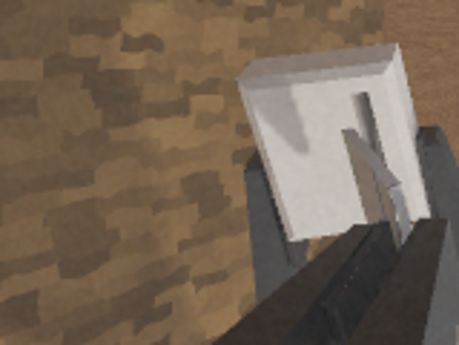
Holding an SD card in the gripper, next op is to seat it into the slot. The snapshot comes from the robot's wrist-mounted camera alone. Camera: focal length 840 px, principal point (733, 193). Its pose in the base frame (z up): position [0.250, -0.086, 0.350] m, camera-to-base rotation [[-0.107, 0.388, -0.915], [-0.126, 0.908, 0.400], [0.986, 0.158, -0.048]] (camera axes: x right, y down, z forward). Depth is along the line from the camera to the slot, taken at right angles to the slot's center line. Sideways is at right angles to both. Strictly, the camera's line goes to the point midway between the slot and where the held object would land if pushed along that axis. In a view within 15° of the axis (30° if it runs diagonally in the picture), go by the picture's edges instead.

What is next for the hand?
Tilt the SD card's rear end 18° to the left and 10° further from the camera, pivoting on its leading end. Then guide it straight in.
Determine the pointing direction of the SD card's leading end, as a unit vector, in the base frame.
[-0.75, 0.06, -0.66]
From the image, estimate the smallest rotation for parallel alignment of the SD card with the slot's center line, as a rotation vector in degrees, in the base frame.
[-1, 20, 3]
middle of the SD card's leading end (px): (363, 187)
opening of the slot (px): (374, 150)
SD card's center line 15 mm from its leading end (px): (384, 216)
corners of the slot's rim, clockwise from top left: (350, 93), (368, 91), (396, 203), (380, 206)
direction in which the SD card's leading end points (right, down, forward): [-0.58, -0.34, 0.74]
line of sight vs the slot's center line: 23°
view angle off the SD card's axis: 24°
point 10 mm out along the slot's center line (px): (368, 169)
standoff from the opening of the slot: 19 mm
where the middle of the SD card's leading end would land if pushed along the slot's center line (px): (374, 150)
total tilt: 20°
